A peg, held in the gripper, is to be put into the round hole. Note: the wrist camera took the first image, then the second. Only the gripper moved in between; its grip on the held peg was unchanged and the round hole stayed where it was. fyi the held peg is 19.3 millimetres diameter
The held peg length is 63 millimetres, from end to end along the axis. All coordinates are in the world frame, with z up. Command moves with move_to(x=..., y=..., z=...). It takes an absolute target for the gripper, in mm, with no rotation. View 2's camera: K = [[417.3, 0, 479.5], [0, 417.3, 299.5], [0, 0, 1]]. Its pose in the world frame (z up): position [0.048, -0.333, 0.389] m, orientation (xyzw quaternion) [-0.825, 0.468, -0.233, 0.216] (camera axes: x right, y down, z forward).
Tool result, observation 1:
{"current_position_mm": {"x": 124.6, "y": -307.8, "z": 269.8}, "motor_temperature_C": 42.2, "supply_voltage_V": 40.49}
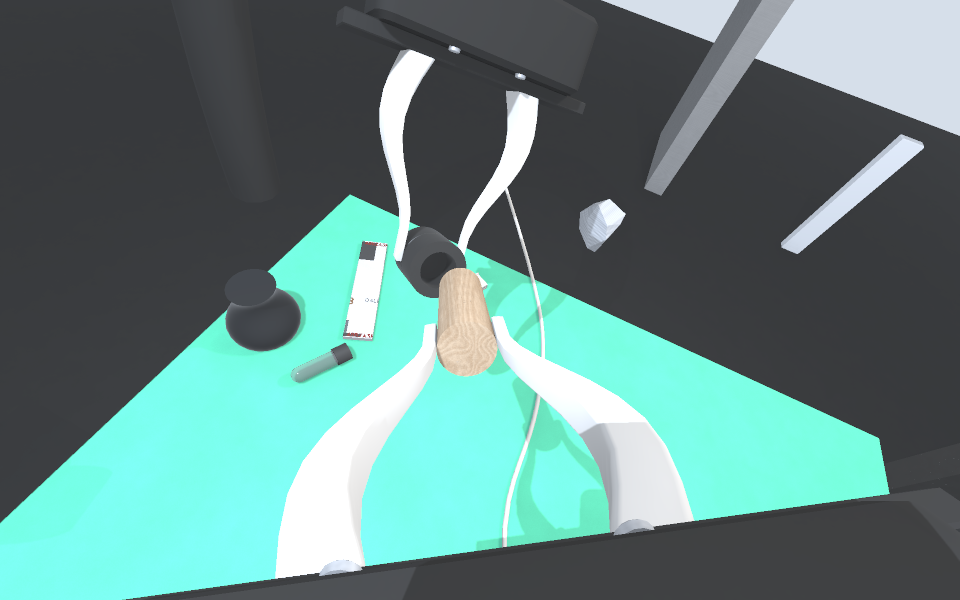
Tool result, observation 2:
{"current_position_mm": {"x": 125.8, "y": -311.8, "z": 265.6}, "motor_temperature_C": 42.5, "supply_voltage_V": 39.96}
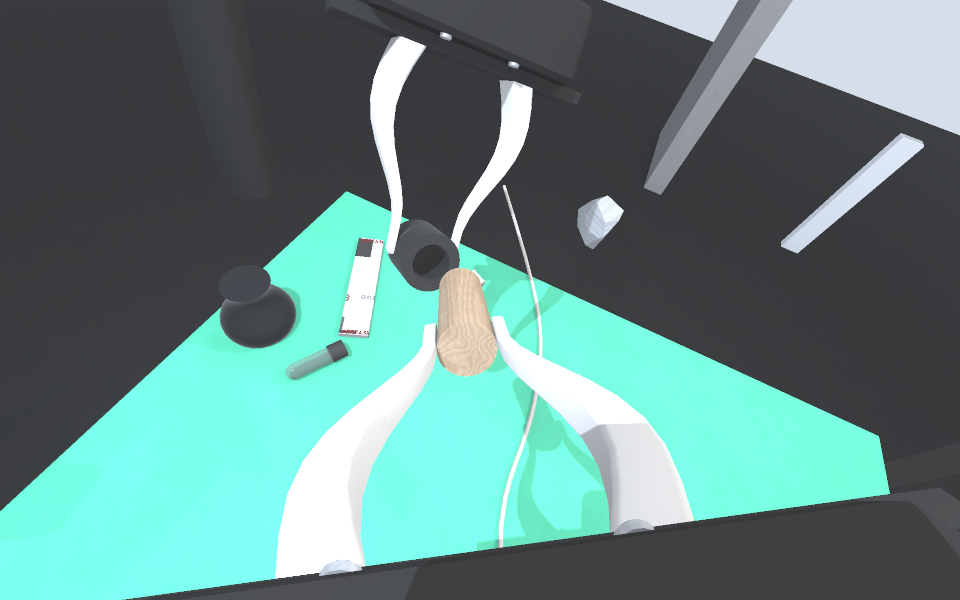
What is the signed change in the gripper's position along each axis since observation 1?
{"x": 1.2, "y": -4.0, "z": -4.2}
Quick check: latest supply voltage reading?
39.96 V
